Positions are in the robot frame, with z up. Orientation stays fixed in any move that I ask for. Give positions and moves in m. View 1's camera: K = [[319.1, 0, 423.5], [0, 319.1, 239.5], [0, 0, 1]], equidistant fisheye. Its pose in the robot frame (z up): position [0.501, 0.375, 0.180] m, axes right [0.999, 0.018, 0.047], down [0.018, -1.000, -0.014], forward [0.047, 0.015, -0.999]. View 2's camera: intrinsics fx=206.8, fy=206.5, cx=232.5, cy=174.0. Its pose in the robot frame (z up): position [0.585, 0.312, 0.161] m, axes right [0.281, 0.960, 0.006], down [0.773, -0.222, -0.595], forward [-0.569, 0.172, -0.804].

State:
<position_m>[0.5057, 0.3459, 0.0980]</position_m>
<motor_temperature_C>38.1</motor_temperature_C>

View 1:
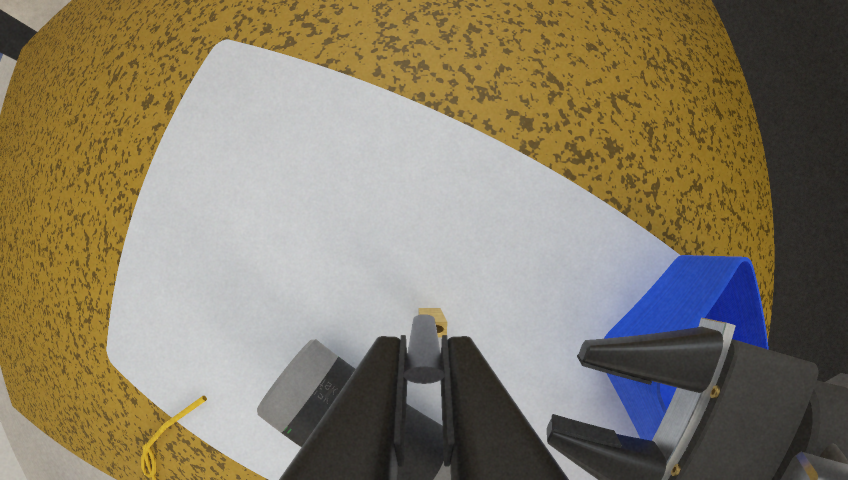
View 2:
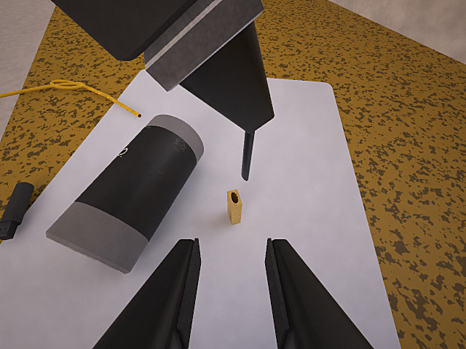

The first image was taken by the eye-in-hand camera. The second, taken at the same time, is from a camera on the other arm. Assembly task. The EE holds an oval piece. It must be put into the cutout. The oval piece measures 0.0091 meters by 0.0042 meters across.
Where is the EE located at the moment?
[0.5057, 0.3459, 0.0980]
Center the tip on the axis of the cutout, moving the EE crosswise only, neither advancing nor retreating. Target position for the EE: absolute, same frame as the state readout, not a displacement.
[0.5113, 0.3371, 0.0980]
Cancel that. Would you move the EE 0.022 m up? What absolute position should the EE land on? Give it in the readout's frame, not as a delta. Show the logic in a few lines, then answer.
Now at [0.5057, 0.3459, 0.0980]
Move by [0.0000, 0.0000, 0.0220]
x: 0.5057 + 0.0000 = 0.5057
y: 0.3459 + 0.0000 = 0.3459
z: 0.0980 + 0.0220 = 0.1200
So: [0.5057, 0.3459, 0.1200]
